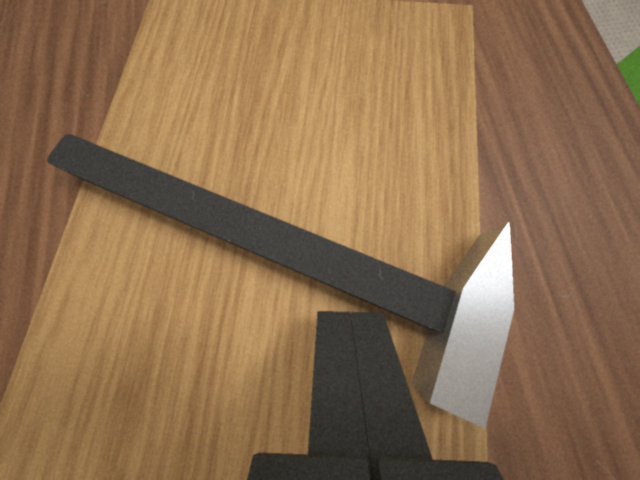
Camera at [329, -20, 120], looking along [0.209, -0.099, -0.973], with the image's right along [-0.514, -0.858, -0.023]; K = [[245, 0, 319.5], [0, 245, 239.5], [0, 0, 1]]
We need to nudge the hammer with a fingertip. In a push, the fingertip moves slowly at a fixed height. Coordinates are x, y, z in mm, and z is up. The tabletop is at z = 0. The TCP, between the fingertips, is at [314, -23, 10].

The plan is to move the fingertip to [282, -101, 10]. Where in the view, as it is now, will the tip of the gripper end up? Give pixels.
[543, 296]

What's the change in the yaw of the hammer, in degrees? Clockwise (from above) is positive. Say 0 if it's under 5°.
-25
